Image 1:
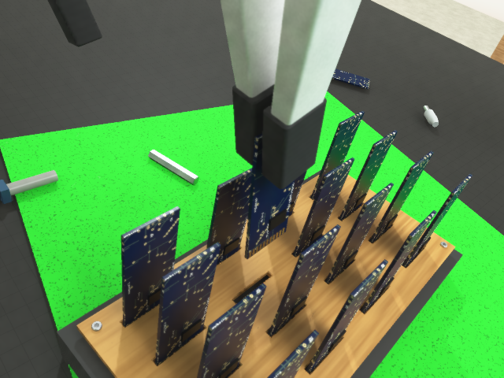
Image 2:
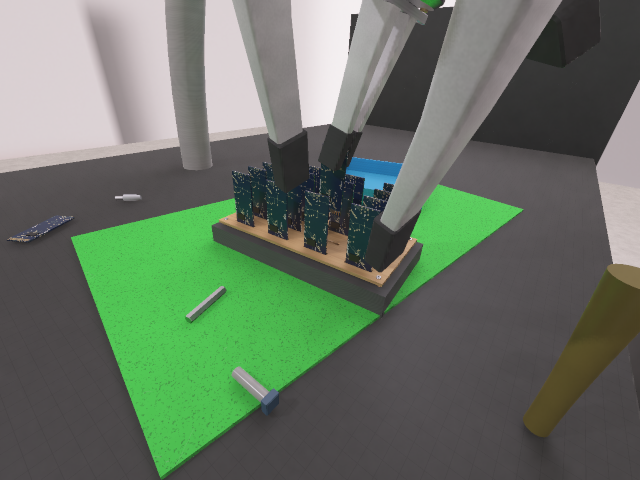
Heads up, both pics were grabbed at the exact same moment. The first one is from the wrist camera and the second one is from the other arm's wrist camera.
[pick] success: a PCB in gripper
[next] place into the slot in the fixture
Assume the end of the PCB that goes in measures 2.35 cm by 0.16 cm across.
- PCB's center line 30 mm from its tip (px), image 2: (332, 181)
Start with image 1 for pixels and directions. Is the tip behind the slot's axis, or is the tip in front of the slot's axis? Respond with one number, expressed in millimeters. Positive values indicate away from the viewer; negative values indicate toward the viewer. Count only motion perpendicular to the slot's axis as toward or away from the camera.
0.2
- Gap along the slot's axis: 30.0 mm
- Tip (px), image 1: (265, 244)
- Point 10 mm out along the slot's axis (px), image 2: (328, 231)
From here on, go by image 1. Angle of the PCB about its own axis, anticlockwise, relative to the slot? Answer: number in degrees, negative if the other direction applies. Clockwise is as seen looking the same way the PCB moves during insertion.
-2
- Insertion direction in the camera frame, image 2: [-0.04, 0.87, 0.49]
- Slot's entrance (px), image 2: (327, 240)
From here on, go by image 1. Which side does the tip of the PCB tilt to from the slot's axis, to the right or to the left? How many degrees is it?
Right, 7°
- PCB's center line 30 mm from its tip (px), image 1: (272, 191)
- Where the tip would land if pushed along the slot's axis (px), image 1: (252, 286)
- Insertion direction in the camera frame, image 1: [-0.19, 0.73, 0.65]
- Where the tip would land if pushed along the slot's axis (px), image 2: (327, 240)
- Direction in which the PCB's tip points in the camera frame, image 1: [-0.07, 0.75, 0.66]
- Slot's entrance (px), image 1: (252, 286)
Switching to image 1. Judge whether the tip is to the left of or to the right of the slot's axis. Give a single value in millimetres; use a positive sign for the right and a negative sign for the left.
-0.2
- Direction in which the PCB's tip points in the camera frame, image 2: [-0.06, 0.81, 0.59]
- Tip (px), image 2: (329, 211)
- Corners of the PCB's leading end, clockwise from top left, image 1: (244, 257), (283, 230), (285, 232), (247, 259)
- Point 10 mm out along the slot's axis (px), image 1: (256, 273)
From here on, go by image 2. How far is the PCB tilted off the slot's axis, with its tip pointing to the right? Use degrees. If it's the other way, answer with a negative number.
-1
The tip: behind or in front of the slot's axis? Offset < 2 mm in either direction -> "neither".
neither
